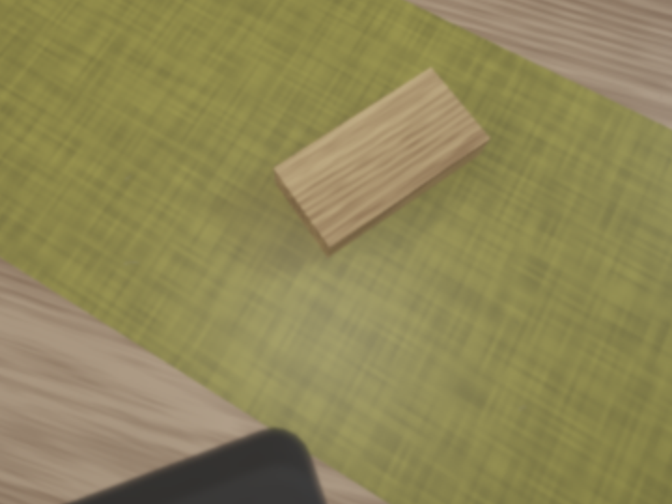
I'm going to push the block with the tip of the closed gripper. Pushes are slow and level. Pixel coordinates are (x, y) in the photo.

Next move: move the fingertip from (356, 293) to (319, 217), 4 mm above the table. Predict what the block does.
It slides, and turns clockwise by about 20° (seen from above).
